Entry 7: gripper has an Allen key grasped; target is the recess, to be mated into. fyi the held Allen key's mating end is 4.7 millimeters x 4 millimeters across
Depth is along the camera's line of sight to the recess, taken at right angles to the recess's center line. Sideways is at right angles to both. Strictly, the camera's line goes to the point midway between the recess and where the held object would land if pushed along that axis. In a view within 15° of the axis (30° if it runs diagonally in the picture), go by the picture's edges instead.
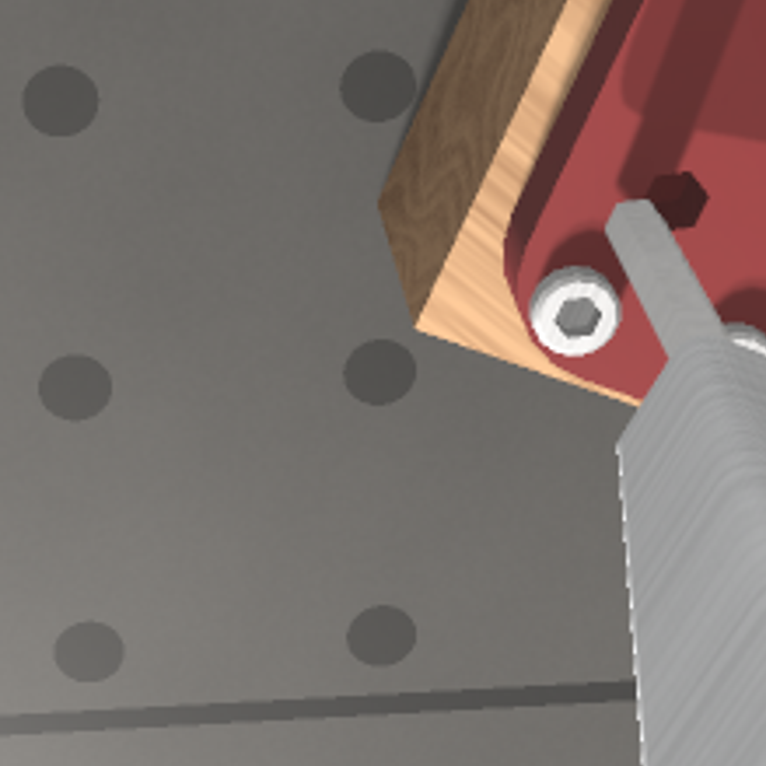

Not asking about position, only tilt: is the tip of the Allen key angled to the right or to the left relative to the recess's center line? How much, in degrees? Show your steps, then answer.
Tip at (633, 223)
10 mm back along its center line: (662, 277)
If it were straight, that would be at (662, 277)
The difference has a component of 0.0 px to the right
At about 13.9 px/mm, that's 0.0 / 13.9 = 0.0 mm
Its tail end leans asin(0.0 / 10) = 0° that way
Answer: 0°
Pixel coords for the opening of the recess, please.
(674, 201)
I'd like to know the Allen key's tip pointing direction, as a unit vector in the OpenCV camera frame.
[-0.05, -0.34, 0.94]
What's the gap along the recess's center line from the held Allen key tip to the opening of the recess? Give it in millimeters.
1.5 mm
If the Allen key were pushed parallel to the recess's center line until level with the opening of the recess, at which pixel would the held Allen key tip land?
(629, 216)
